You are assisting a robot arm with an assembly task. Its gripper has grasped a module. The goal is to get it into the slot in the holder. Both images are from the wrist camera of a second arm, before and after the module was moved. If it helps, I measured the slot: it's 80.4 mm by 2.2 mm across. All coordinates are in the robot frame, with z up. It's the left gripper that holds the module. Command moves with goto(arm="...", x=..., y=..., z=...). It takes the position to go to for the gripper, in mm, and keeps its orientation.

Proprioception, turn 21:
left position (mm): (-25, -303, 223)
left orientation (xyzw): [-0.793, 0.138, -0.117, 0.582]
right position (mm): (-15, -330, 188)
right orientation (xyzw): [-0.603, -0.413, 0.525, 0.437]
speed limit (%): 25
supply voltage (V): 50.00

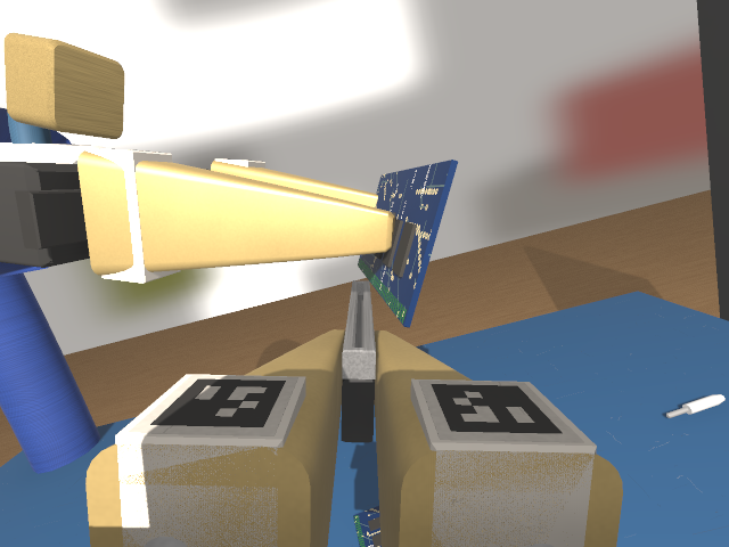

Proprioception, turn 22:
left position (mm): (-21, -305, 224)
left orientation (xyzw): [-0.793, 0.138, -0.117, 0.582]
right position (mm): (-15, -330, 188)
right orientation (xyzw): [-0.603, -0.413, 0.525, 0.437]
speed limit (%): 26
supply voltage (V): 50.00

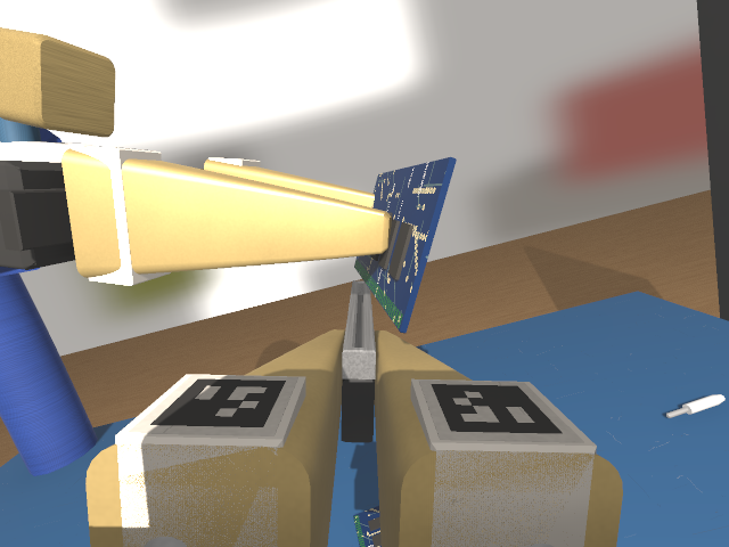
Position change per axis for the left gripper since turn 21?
(4, -2, 1)

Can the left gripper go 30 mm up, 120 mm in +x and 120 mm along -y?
goto(arm="left", x=99, y=-425, z=254)
